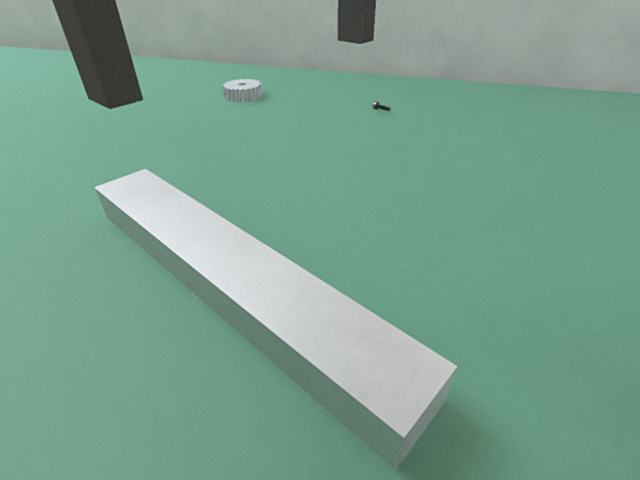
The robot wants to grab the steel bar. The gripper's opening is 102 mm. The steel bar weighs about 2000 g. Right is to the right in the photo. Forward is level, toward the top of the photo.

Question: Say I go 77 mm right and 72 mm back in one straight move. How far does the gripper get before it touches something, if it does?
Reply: All the way
